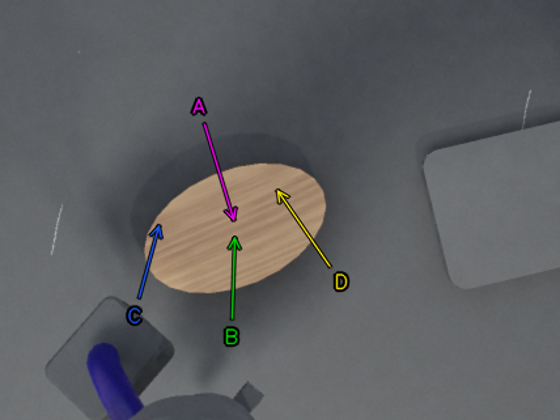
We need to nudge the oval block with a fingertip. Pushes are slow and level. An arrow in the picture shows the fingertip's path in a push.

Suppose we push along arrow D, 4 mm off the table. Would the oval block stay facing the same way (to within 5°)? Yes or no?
No
